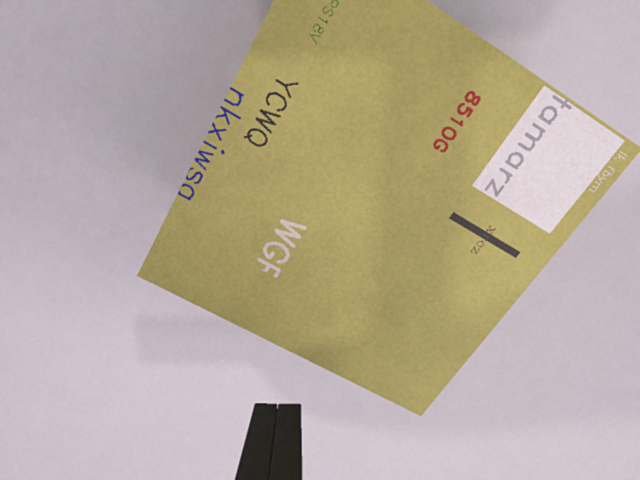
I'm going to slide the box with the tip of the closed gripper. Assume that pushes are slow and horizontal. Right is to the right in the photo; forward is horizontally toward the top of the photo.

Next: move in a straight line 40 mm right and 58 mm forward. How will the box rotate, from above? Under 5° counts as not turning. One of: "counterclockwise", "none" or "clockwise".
counterclockwise

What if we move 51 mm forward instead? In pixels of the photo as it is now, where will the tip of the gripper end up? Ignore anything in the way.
(271, 256)
